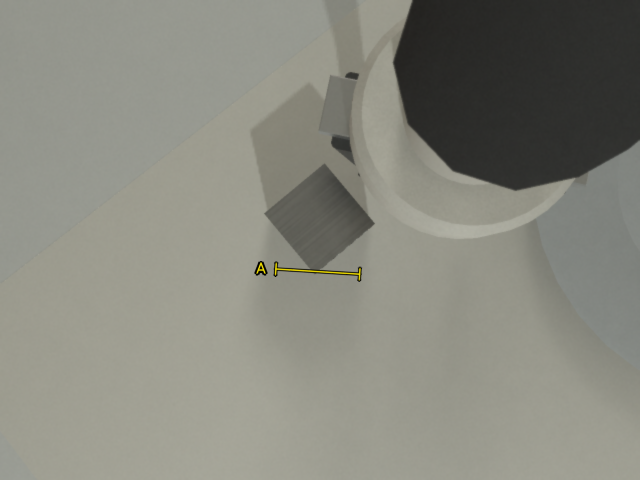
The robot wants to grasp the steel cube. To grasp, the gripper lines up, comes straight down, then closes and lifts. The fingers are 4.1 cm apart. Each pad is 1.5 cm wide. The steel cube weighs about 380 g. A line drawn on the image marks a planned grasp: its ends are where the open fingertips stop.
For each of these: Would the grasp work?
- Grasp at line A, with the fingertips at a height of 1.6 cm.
No.
